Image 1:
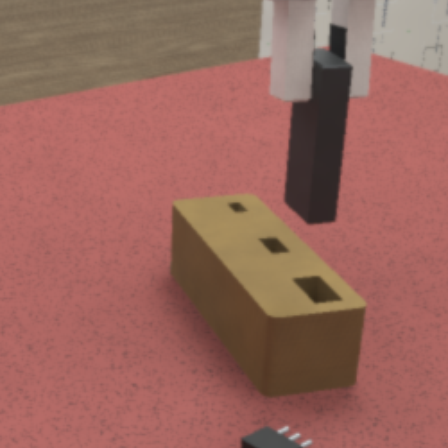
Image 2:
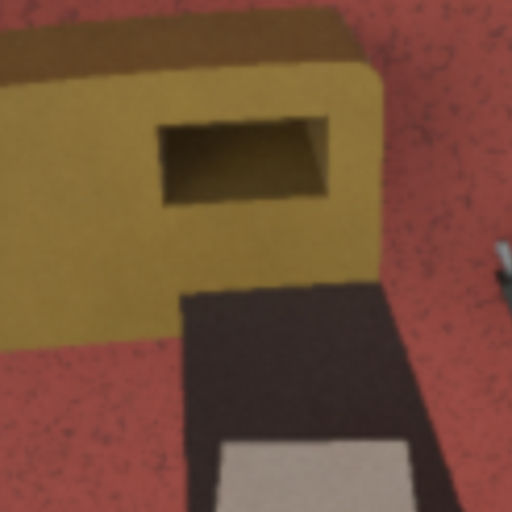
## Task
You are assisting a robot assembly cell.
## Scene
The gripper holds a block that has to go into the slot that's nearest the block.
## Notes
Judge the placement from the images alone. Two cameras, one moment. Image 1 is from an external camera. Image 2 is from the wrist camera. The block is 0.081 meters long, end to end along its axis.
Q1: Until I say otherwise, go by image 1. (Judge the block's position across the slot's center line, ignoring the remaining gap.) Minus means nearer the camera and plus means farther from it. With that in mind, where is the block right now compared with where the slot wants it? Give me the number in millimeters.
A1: -7.7 mm
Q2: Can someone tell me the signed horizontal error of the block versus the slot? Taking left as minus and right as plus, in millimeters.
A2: -8.5 mm
